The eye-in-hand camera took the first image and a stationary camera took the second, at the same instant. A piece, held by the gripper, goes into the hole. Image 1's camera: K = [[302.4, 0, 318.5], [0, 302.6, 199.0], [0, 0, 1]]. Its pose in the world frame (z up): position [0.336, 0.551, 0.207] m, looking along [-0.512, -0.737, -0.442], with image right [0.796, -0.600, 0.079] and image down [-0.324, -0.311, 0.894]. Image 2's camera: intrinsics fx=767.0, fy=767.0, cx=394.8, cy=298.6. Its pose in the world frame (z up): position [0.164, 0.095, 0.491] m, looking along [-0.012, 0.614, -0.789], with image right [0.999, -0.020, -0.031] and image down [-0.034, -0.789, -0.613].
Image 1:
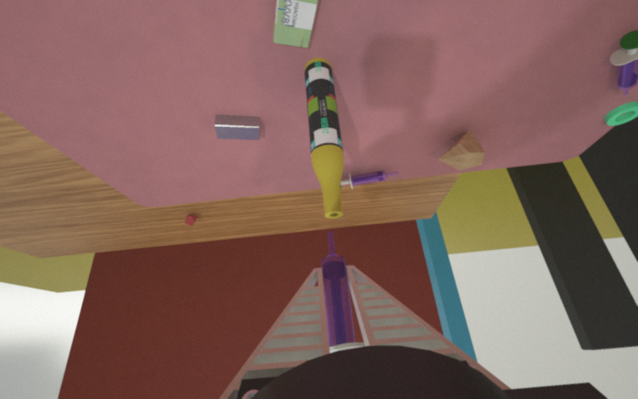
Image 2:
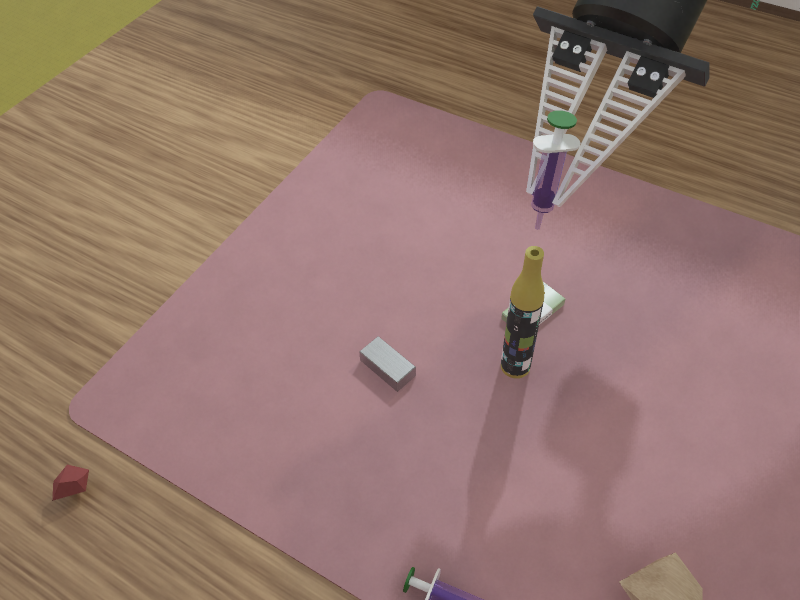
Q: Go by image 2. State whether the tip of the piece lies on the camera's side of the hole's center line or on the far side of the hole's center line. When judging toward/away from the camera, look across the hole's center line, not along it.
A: far side

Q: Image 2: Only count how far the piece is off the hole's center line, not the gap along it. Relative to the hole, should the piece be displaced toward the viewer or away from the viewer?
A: Toward the viewer

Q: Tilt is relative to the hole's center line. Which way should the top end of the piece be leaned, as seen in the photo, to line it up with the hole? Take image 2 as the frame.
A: Left

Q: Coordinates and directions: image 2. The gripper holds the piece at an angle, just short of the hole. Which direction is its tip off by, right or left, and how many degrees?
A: Left, 2 degrees

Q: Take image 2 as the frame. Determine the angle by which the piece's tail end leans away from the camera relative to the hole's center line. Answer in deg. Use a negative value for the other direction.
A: 7

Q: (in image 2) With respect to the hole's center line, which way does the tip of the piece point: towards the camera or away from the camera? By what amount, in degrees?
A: towards, 7°
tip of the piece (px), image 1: (330, 232)
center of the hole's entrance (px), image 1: (333, 214)
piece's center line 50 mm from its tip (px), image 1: (339, 323)
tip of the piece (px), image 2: (537, 228)
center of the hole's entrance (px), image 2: (534, 252)
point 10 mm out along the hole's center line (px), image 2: (536, 241)
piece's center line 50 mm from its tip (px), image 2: (552, 160)
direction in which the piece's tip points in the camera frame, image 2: [-0.04, 0.70, 0.72]
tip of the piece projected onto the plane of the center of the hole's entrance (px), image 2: (534, 243)
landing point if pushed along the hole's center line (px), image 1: (327, 210)

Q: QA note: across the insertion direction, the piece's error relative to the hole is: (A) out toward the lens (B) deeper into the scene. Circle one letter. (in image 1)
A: A

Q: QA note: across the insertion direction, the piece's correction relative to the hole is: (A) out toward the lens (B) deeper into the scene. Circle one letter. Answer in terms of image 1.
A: B
